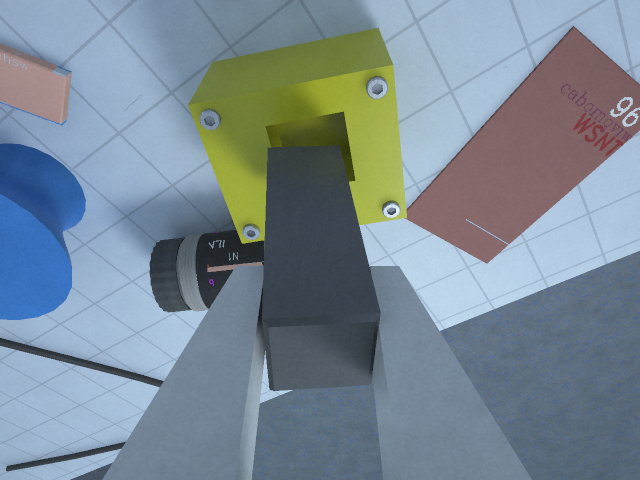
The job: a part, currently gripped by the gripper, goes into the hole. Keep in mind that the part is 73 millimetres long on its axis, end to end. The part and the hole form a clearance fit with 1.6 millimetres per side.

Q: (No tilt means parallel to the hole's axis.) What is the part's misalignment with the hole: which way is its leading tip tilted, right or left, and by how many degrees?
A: Left, 4.0 degrees
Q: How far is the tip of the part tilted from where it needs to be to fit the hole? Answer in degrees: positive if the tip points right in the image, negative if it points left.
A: -4.0°
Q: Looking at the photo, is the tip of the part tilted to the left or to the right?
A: To the left.
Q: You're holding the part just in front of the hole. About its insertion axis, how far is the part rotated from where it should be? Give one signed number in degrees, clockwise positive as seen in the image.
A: +11.4°
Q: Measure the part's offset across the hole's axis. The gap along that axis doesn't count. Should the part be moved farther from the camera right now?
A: No
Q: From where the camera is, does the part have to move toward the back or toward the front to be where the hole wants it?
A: front
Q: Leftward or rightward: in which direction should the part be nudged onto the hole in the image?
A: Rightward
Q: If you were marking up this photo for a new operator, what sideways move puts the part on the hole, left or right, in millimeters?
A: Right, 2 mm
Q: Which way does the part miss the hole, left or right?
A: left
